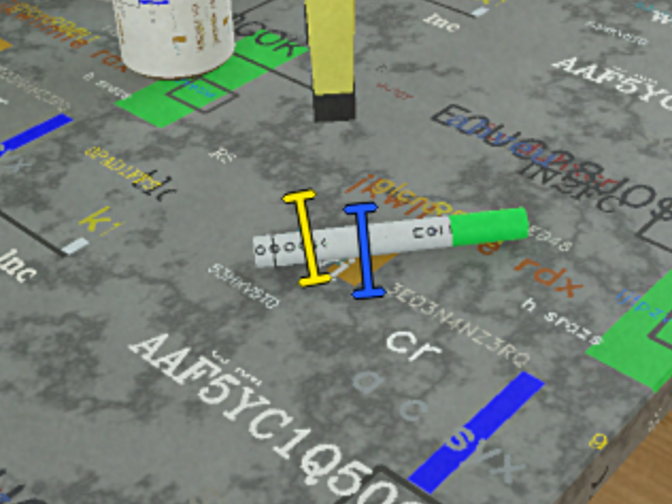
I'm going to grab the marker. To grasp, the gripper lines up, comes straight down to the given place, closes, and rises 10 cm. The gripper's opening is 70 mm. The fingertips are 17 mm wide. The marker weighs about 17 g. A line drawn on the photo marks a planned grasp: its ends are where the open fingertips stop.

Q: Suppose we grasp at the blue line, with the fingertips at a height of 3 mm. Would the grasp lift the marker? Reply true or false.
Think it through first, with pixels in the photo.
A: Open fingertips: (360, 208) and (368, 293)
Way in: clear.
The fingers overlap it by 13 mm from their tips.
Width at the pads: 16 mm
Once gripped, the pads press on it head-on.
Weight: about 17 g
Center of mass: (392, 237), 15 mm horizontally from the middle of where it's gripped
The pads can hold that.
Answer: true
